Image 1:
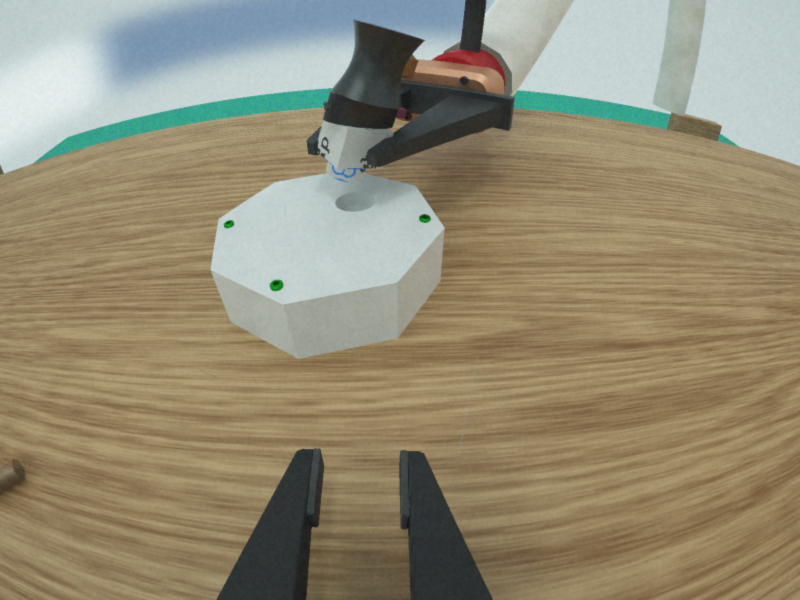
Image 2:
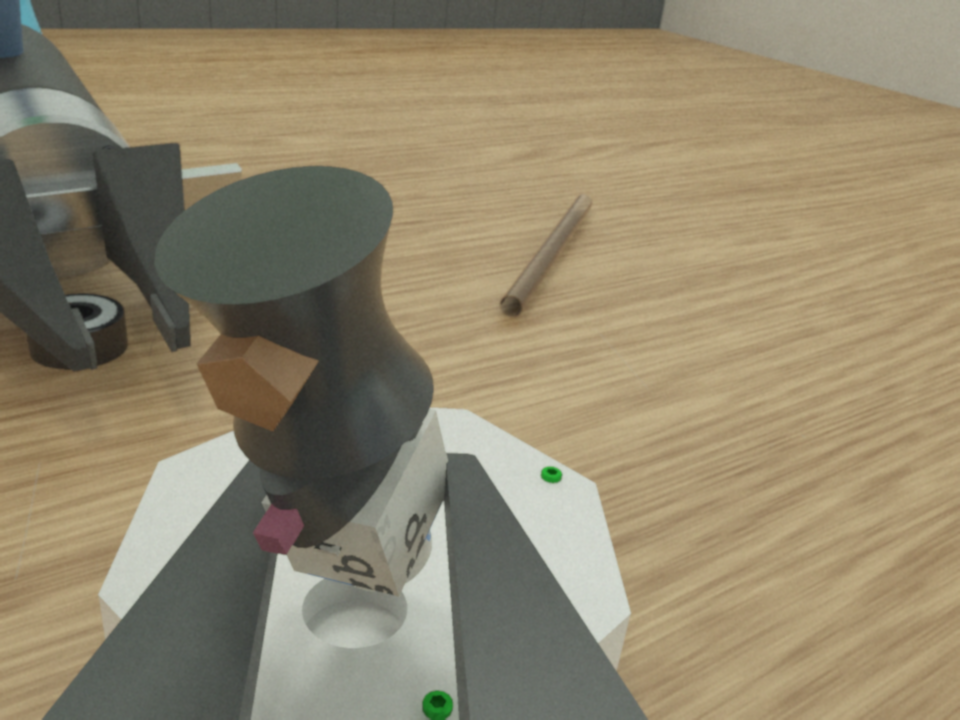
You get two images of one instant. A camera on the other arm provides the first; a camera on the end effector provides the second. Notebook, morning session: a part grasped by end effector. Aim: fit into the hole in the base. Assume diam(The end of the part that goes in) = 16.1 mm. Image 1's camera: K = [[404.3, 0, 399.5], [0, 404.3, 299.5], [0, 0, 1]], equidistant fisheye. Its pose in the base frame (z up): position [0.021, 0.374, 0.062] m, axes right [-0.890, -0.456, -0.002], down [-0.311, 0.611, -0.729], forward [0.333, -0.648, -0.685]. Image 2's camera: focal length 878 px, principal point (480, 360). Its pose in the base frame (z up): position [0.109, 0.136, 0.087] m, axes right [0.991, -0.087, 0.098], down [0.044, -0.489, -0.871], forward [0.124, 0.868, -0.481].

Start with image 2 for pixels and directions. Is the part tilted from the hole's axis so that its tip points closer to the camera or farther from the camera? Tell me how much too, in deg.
Farther, 12 degrees

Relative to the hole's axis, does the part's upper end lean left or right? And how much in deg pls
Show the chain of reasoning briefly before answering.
Tip at (384, 551)
50 mm back along its center line: (304, 316)
If it were straight, that would be at (401, 269)
The difference has a component of 92.4 px left
At about 7.7 px/mm, that's 92.4 / 7.7 = 12.0 mm
Its upper end leans asin(12.0 / 50) = 14° that way, so its tip points right
Final answer: Left, 14 degrees

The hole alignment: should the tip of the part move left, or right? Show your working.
Tip at (384, 551), hole at (355, 607)
Gap along the axis ≈ 12.3 mm
Pushed straight in, it lands at (381, 606)
Its miss has a component of 26.3 px right
Scale that way ≈ 5.92 px/mm
Offset = 26.3 / 5.92 = 4.4 mm
Final answer: Left
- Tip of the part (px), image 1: (344, 174)
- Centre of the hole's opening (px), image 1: (355, 201)
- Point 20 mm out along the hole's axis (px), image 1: (352, 159)
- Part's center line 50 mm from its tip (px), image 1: (378, 60)
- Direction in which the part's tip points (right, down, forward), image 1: [-0.31, 0.74, 0.60]
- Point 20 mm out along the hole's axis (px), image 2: (358, 514)
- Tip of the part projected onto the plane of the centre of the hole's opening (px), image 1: (346, 199)

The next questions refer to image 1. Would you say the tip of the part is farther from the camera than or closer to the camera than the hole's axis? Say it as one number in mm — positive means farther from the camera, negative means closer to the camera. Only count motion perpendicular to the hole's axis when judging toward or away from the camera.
2.3
